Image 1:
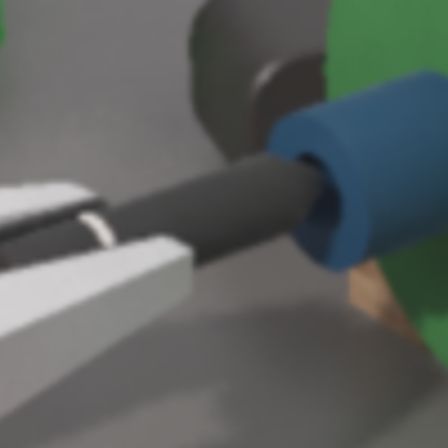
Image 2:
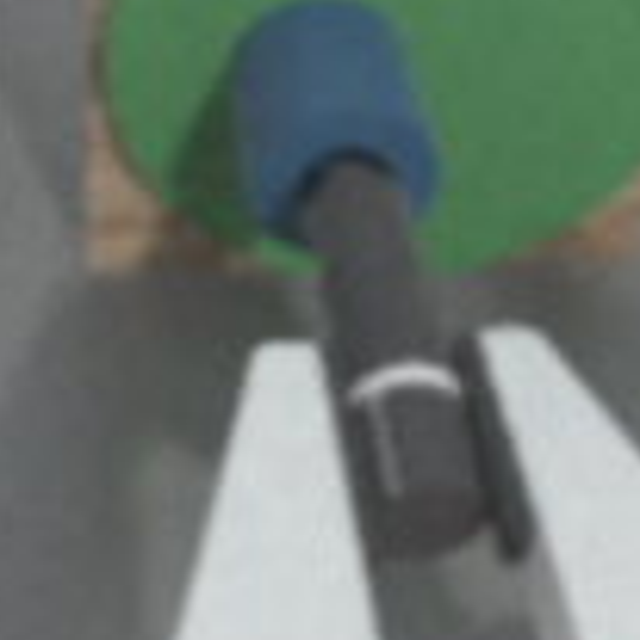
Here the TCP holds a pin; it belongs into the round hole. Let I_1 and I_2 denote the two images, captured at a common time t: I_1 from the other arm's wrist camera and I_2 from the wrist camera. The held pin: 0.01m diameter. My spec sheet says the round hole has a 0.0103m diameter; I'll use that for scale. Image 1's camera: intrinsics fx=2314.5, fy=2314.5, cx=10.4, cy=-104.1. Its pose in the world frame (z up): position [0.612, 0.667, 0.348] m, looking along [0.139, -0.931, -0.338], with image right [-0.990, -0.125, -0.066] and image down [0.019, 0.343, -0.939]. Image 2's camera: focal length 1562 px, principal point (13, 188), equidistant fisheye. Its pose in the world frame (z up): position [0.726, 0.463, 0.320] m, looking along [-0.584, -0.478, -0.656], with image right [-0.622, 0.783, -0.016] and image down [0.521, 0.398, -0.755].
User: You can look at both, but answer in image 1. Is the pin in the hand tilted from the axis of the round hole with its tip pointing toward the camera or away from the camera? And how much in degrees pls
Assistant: 0°
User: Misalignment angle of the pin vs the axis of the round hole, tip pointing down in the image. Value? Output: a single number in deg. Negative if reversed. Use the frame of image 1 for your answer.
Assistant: 0
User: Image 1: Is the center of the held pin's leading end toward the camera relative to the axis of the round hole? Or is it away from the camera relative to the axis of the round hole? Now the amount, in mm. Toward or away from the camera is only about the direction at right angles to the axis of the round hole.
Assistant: Toward, 1.1 mm
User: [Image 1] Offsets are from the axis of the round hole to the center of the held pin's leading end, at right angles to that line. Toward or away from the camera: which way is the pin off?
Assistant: Toward the camera
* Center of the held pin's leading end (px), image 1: (315, 179)
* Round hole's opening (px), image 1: (316, 193)
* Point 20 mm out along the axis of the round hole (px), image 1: (180, 242)
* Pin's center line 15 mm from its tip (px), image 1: (213, 216)
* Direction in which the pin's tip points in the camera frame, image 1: [0.85, -0.23, 0.47]
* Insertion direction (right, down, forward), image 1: [0.85, -0.23, 0.47]
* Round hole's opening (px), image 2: (344, 186)
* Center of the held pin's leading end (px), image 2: (348, 173)
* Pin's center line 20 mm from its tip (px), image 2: (381, 315)
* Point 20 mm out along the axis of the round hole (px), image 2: (377, 328)
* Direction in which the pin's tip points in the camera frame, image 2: [0.00, -0.66, 0.76]
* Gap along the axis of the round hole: 0.2 mm
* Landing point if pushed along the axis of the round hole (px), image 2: (347, 172)
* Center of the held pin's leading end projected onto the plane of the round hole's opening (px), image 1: (316, 179)
